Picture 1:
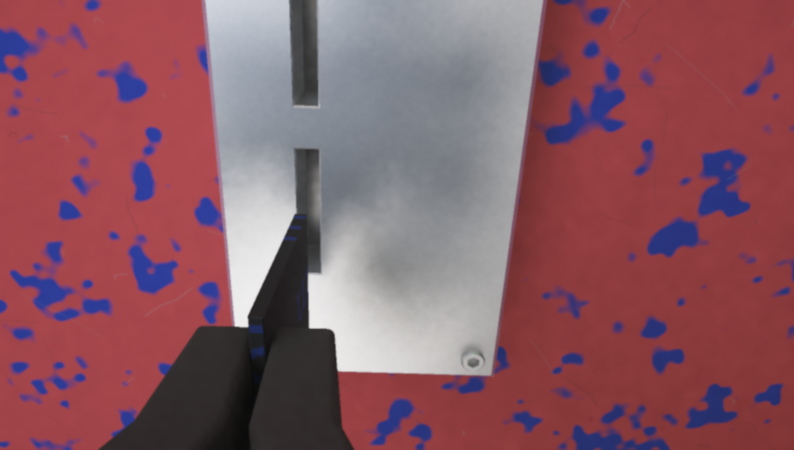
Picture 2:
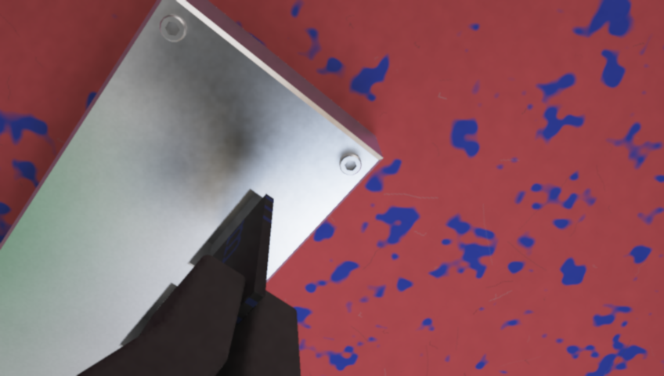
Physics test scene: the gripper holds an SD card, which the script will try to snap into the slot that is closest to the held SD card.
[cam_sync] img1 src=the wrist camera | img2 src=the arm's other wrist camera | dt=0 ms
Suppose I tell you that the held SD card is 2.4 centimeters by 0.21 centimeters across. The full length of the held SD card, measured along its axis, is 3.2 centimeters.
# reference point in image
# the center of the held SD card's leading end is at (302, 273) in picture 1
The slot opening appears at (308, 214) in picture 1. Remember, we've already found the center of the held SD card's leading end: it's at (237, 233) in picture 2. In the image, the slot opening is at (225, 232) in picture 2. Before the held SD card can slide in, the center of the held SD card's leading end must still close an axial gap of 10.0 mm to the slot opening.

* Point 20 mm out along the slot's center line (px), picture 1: (292, 264)
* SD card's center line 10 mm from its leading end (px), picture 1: (292, 303)
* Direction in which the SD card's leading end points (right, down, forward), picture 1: [0.03, -0.42, 0.91]
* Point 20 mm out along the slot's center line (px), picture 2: (210, 282)
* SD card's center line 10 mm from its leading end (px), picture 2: (231, 260)
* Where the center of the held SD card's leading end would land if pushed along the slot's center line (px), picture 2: (243, 211)
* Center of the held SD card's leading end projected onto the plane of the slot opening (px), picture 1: (309, 248)
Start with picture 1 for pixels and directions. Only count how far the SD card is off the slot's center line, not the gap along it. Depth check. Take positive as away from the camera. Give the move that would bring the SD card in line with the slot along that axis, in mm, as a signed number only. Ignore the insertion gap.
-7.0
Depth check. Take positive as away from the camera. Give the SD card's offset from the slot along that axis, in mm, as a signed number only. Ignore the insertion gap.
+7.0
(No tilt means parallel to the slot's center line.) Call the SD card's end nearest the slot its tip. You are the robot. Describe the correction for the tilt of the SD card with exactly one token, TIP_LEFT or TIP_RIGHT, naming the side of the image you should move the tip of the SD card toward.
TIP_LEFT
